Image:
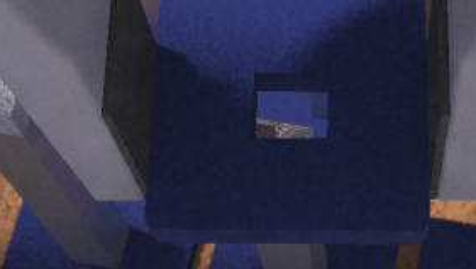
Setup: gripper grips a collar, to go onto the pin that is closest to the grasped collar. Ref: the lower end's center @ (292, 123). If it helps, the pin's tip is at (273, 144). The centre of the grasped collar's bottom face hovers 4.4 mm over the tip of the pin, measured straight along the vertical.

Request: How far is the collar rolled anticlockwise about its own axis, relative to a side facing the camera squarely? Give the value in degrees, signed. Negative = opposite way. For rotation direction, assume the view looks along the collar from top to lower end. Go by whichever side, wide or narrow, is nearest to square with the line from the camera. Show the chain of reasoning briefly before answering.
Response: Across its lower end, its midline runs from (159, 122) to (425, 123)
Square to the camera, that would run from (159, 136) to (423, 109)
So it's rolled about 7° clockwise
=> -7
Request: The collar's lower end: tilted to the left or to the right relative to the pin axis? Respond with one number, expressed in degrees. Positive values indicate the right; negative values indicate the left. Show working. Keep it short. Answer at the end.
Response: Lower end at (292, 123)
10 mm back along its center line: (287, 77)
If it were straight, that would be at (286, 79)
The difference has a component of 1.1 px to the right
At about 7.86 px/mm, that's 1.1 / 7.86 = 0.1 mm
Its top leans asin(0.1 / 10) = 1° that way, so its lower end points to the left
=> -1
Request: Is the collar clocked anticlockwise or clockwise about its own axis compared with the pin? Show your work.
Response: Across its lower end, its midline runs from (159, 122) to (425, 123)
Matched to the pin, that would run from (163, 100) to (423, 146)
So it's rolled about 11° anticlockwise
=> Anticlockwise
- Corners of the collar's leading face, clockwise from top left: (167, 9), (422, 11), (427, 245), (151, 244)
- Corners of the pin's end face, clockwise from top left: (258, 123), (297, 130), (289, 165), (249, 158)
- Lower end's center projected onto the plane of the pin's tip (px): (295, 140)
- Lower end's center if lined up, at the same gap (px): (270, 127)
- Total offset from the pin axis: 3.1 mm
